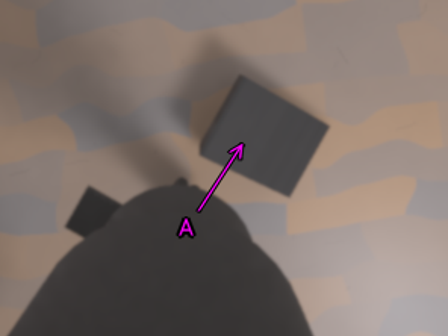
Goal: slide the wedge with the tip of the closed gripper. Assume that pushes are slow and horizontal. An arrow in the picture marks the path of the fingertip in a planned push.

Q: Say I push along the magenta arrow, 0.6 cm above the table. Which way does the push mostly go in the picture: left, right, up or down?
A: up

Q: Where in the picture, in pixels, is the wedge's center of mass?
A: (253, 130)

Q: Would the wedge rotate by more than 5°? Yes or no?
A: No
